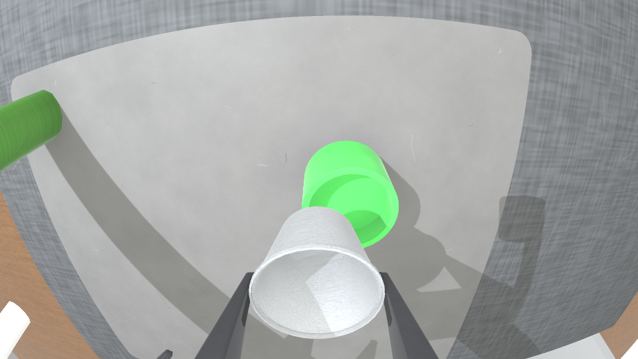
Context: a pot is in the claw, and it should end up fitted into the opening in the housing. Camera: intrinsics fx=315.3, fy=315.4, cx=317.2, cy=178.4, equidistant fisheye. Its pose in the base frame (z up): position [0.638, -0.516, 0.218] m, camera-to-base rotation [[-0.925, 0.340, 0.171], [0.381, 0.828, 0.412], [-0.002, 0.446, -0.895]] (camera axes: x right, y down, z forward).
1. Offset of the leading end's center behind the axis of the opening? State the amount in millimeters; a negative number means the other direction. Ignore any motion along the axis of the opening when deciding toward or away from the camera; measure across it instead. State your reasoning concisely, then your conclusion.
Leading end at (317, 237), opening at (350, 212)
Gap along the axis ≈ 28.3 mm
Pushed straight in, it lands at (317, 211)
Its miss has a component of 3.3 px toward the viewer
Scale that way ≈ 1.28 px/mm
Offset = 3.3 / 1.28 = 2.6 mm
=> -2.6
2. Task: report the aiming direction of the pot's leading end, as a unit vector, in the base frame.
[0.00, 0.01, -1.00]
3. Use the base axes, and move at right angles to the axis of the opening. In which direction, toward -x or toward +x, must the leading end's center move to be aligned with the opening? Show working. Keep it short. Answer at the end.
Move to the right ≈ 21.9 mm, along [-0.96, 0.29, 0.00]
Move away from the viewer ≈ 2.6 mm, along [0.29, 0.96, 0.00]
x: 21.9 × -0.96 + 2.6 × 0.29 = -20.3 mm
=> -x
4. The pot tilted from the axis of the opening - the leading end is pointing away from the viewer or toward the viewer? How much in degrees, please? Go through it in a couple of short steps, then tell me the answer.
Leading end at (317, 237)
30 mm back along its center line: (317, 273)
If it were straight, that would be at (317, 273)
The difference has a component of 0.5 px toward the viewer
At about 1.42 px/mm, that's 0.5 / 1.42 = 0.4 mm
Its back end leans asin(0.4 / 30) = 1° that way, so its leading end points away from the viewer
=> 1 degree away
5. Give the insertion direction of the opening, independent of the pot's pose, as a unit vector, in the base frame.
[0.00, 0.00, -1.00]
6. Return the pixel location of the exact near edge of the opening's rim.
(348, 174)
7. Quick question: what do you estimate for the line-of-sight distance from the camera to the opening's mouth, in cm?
20.9 cm
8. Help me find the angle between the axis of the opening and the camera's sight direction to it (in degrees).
33
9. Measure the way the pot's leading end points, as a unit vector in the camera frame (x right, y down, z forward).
[0.00, -0.44, 0.90]
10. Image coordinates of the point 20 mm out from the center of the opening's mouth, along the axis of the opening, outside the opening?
(353, 230)
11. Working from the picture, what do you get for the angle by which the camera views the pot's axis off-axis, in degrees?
37
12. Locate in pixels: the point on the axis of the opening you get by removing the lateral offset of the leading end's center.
(355, 238)
